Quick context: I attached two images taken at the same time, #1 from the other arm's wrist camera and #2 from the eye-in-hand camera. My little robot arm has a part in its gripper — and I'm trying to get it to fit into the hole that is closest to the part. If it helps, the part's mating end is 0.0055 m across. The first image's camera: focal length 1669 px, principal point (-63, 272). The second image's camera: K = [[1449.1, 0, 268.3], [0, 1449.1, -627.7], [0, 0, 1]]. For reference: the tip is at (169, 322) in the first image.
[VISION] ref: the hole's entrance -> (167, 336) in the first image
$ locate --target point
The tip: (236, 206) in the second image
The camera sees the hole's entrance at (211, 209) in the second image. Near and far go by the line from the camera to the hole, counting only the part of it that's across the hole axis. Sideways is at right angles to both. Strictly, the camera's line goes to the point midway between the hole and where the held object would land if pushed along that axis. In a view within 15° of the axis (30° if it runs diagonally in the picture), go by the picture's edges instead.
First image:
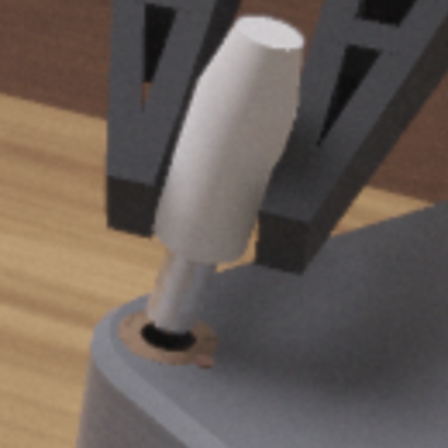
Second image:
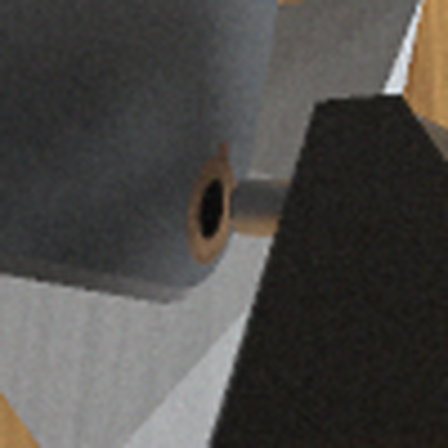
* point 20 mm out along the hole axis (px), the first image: (196, 170)
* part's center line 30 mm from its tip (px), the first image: (255, 72)
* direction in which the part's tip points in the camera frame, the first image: [-0.20, 0.81, 0.55]
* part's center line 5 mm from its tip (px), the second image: (275, 208)
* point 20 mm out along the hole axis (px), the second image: (377, 243)
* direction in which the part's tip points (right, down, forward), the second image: [-0.87, 0.22, 0.45]
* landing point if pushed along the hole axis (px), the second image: (216, 202)
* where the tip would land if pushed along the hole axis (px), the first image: (165, 342)
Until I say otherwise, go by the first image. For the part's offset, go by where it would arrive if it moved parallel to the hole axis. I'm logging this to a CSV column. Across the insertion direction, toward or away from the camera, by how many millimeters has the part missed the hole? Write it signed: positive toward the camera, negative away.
1
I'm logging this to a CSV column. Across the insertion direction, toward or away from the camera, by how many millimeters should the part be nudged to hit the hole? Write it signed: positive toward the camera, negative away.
-1
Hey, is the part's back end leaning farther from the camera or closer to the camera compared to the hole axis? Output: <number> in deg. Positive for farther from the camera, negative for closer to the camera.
-1
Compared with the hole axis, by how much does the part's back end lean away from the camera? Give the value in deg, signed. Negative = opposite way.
-1
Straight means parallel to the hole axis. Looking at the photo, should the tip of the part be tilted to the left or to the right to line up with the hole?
To the right.
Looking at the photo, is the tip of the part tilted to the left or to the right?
To the left.
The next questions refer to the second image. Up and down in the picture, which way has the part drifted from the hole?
Up
